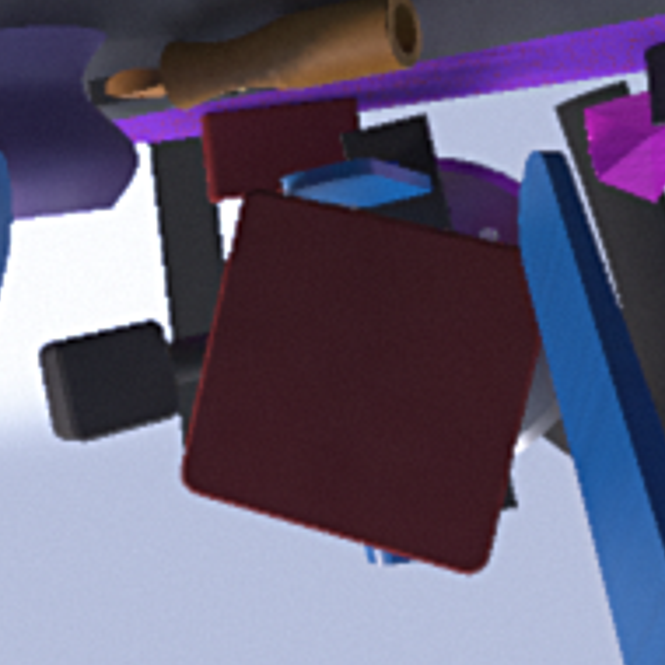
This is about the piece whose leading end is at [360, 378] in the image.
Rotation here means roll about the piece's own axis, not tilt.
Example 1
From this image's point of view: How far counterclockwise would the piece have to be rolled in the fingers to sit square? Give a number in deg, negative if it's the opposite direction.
26
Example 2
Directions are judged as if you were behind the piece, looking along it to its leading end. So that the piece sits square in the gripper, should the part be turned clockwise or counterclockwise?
Clockwise
